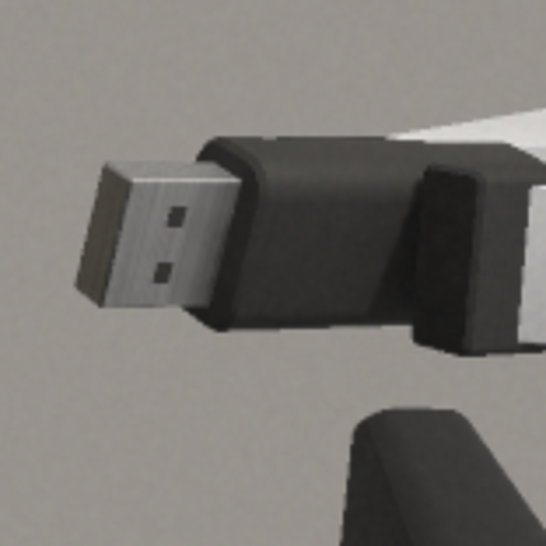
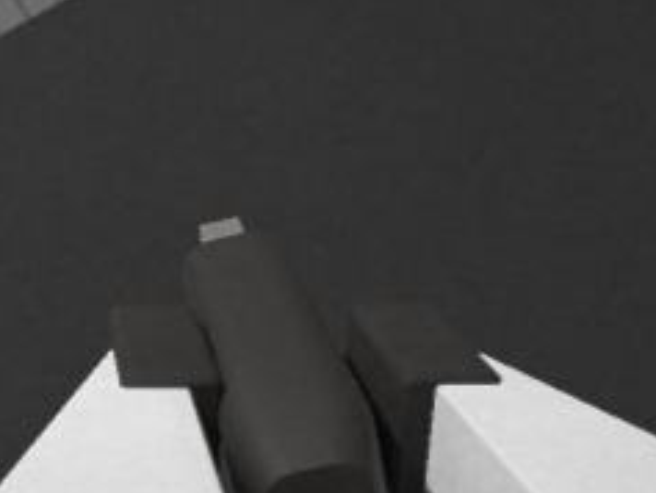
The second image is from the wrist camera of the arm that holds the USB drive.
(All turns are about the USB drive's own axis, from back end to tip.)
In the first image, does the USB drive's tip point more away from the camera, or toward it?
Toward
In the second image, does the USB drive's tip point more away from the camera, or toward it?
Away
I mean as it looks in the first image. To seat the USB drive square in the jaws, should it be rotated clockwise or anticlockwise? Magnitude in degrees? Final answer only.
14.2 degrees anticlockwise
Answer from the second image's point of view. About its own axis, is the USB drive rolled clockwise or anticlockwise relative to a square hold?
Anticlockwise
